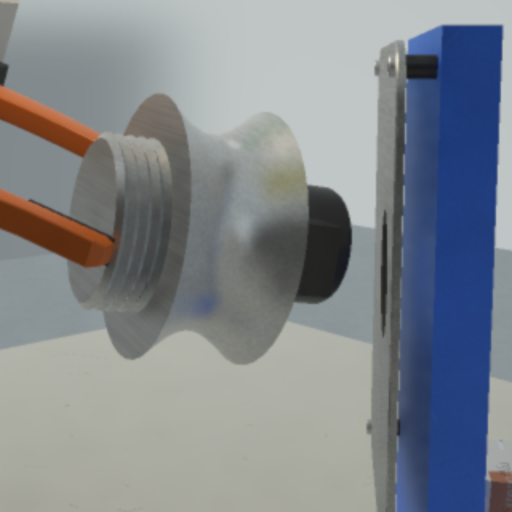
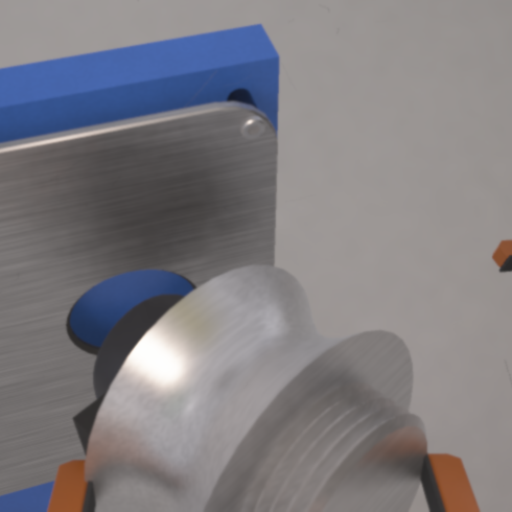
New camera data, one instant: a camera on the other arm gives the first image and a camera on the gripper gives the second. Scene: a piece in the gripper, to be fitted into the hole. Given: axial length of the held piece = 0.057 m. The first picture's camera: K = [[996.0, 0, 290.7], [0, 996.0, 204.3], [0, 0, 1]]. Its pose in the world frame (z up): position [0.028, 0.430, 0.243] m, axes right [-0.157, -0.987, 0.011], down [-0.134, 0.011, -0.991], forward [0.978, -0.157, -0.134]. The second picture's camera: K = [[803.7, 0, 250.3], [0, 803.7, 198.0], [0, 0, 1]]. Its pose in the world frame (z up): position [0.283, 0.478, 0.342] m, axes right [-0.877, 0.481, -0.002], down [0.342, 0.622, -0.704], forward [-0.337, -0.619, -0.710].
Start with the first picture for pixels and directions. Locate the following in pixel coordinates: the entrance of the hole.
(383, 273)

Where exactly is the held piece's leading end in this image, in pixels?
(322, 245)

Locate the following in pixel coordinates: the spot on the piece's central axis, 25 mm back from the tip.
(227, 235)

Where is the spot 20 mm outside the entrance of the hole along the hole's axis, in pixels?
(300, 271)

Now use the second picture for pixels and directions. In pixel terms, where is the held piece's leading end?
(146, 352)

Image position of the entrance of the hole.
(135, 315)

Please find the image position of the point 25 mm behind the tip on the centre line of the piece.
(229, 416)

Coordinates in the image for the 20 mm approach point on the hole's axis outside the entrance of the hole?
(153, 390)

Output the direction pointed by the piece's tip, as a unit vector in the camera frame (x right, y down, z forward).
[-0.71, -0.37, 0.60]

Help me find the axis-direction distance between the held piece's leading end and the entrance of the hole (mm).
14.6

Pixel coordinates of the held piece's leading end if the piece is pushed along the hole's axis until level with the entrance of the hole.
(132, 298)

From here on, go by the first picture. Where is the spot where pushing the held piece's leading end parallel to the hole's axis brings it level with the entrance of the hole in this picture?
(384, 246)

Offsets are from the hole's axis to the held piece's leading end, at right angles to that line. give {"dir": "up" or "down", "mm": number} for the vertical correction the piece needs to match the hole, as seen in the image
{"dir": "down", "mm": 6.3}

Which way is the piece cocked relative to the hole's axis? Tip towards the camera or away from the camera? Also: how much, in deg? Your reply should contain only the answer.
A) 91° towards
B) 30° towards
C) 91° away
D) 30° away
D

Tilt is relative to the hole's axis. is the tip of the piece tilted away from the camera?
yes

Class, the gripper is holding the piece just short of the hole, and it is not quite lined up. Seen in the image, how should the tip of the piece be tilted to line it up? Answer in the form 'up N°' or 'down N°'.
up 4°

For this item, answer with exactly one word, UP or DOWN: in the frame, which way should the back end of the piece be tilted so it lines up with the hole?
DOWN

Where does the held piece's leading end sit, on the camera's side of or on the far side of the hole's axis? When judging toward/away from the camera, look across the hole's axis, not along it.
camera's side

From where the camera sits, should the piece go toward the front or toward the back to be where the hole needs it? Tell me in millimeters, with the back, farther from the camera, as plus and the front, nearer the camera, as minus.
+1.3 mm
